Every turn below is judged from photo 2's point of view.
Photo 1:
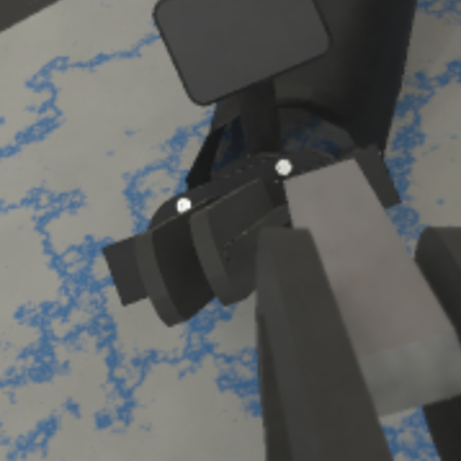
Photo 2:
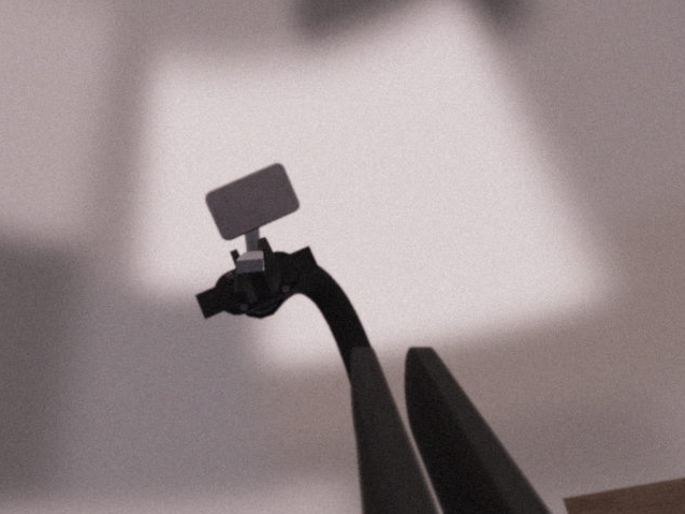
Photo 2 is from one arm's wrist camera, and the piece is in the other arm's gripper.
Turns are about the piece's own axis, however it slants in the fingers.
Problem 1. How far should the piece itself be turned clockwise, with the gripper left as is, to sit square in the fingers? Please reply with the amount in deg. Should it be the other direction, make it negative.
-18
